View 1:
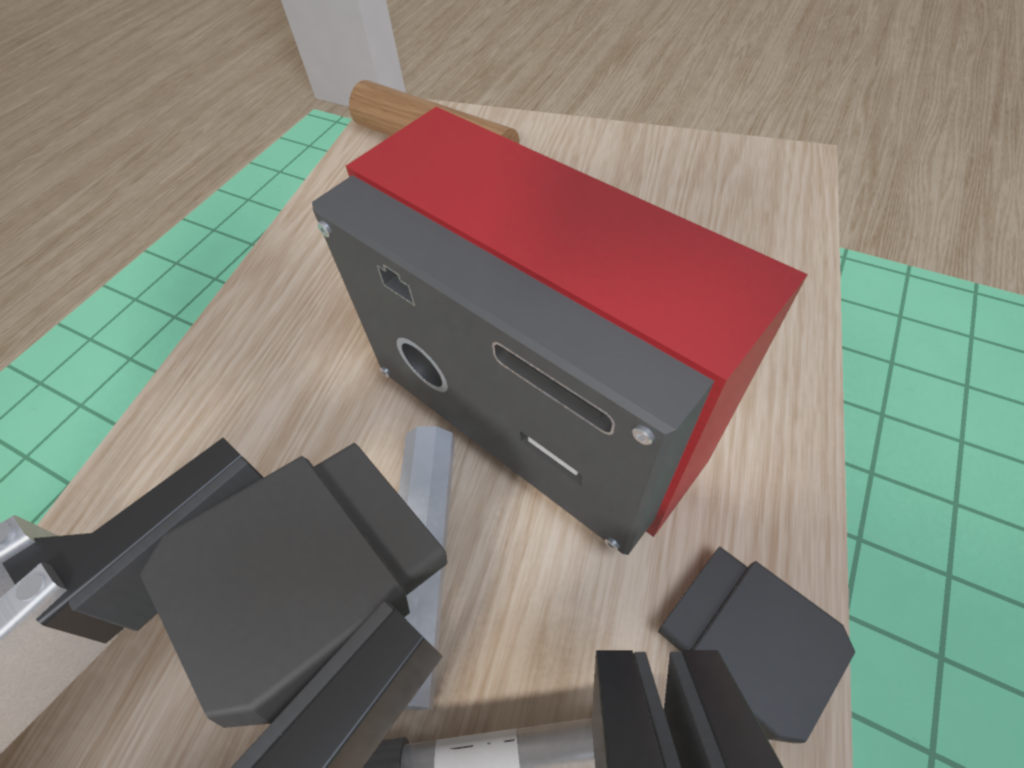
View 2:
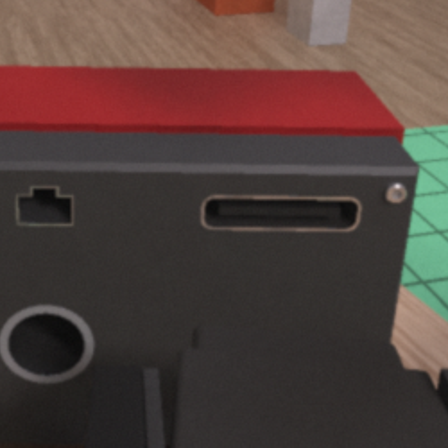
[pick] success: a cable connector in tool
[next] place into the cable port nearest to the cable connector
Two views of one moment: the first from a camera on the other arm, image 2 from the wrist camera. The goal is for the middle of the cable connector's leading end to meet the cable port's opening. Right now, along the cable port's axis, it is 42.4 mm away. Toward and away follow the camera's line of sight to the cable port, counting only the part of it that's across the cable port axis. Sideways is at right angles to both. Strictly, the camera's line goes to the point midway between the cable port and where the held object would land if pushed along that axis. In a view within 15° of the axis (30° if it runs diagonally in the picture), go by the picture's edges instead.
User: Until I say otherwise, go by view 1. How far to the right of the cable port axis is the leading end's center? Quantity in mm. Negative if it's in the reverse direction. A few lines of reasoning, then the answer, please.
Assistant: Leading end at (398, 499), cable port at (550, 386)
Gap along the axis ≈ 42.4 mm
Pushed straight in, it lands at (525, 371)
Its miss has a component of 28.1 px to the left
Scale that way ≈ 4.18 px/mm
Offset = 28.1 / 4.18 = 6.7 mm
Final answer: -6.7
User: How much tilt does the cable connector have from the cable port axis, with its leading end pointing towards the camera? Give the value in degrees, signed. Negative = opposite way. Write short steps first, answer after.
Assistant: If it were straight, the cable connector would be seen about 83° from end-on
It's seen about 78° from end-on
Its rear end leans 83 - 78 = 5° nearer to the camera, so its leading end points further from the camera
Final answer: -5
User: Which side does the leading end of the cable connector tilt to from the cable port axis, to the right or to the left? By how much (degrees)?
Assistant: 11 degrees right
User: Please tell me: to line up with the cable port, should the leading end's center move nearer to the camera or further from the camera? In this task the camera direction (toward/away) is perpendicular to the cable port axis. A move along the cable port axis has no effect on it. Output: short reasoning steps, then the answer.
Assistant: View 1: leading end at (398, 499), cable port at (550, 386)
View 2: leading end at (292, 351), cable port at (280, 213)
Let g be the gap along the axis, d the offset away from view 1's camera, and s the offset to the right in view 1
s ≈ -6.7 mm
In view 1 it looks 39.6 mm out along the axis: 0.9 g + 0.43 d + 0.01 s = 39.6
In view 2 it looks -7.0 mm across the axis (right is positive): -0.74 d + 0.67 s = -7.0
Solving: g = 42.5 mm, d = 3.4 mm
Final answer: nearer
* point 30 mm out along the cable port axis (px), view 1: (463, 477)
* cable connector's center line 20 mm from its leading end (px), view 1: (312, 557)
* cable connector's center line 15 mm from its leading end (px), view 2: (302, 408)
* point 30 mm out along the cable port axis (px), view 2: (316, 302)
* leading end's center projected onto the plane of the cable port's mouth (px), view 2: (247, 214)
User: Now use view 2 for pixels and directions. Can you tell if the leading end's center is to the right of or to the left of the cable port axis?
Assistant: left
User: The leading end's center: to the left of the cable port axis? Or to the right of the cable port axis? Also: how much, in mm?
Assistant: 7.1 mm left
